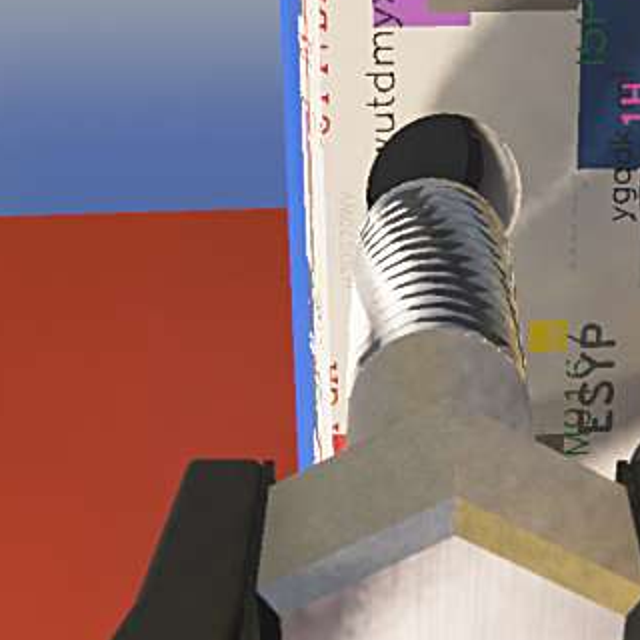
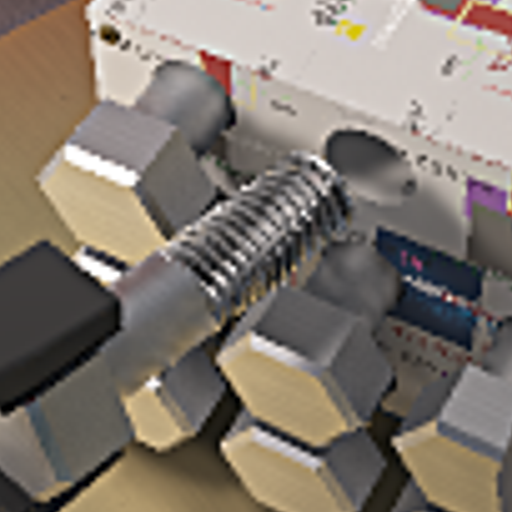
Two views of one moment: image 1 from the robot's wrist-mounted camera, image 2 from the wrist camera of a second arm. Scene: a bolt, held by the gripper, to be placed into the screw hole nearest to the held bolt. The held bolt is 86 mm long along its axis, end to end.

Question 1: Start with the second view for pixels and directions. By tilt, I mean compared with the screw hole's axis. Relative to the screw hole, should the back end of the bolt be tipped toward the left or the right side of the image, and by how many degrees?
Toward the right side, 16 degrees
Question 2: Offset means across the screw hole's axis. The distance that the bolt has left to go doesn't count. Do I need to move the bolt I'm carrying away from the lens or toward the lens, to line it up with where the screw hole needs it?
I need to move it away from the lens.
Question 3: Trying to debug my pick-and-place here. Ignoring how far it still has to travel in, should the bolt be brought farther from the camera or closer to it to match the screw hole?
Farther
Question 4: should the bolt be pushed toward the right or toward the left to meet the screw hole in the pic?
toward the right
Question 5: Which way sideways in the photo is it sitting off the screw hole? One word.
left
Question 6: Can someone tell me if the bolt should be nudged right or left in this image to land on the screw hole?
It should be nudged right.
